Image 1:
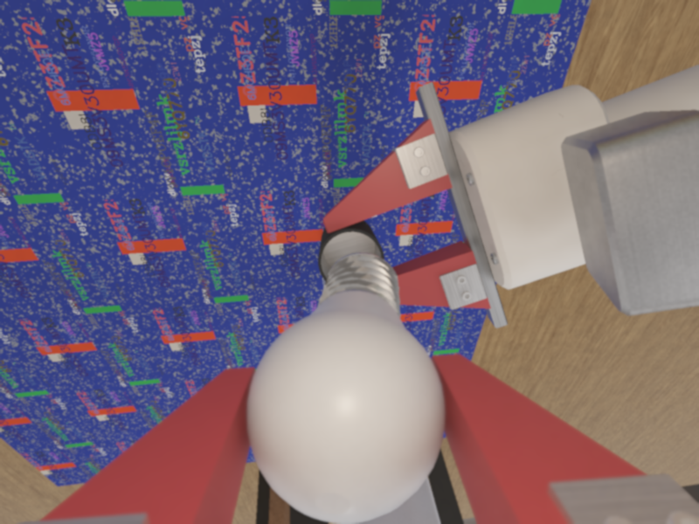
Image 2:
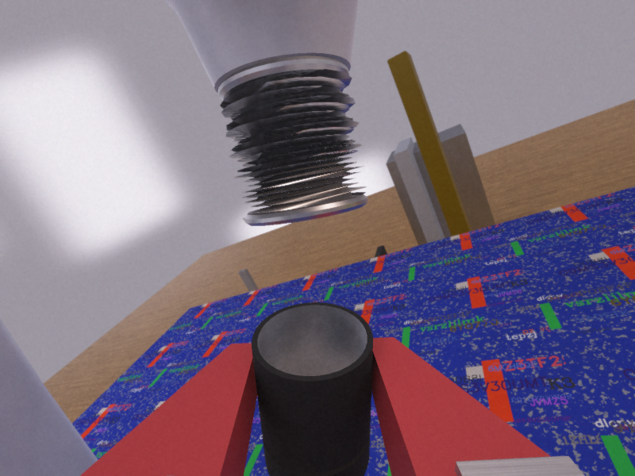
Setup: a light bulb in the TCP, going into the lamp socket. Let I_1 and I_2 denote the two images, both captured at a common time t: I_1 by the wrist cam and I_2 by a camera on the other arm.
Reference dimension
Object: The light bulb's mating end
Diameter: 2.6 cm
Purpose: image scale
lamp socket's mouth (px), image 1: (351, 261)
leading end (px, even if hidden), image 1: (362, 283)
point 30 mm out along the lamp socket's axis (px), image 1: (355, 284)
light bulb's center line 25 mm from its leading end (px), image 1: (356, 326)
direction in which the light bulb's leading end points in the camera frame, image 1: [0.10, -0.44, 0.89]
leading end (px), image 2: (307, 213)
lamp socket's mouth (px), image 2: (312, 335)
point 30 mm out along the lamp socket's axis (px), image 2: (307, 218)
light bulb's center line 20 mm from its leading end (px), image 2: (289, 112)
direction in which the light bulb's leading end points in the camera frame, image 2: [0.17, 0.97, 0.15]
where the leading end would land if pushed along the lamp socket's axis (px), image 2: (312, 342)
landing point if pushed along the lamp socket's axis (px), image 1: (356, 259)
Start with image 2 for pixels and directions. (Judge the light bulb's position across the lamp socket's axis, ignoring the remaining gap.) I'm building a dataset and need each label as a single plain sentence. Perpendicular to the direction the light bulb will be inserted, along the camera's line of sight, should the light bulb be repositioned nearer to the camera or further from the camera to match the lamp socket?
It should be repositioned further from the camera.
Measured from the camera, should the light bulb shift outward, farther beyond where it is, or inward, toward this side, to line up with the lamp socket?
Outward
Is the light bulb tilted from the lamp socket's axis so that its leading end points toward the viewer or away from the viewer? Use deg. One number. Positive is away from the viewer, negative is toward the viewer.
-12
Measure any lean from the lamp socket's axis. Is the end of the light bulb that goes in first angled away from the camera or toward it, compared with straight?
toward
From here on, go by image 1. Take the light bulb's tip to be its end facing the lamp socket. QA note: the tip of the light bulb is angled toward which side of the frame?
Right
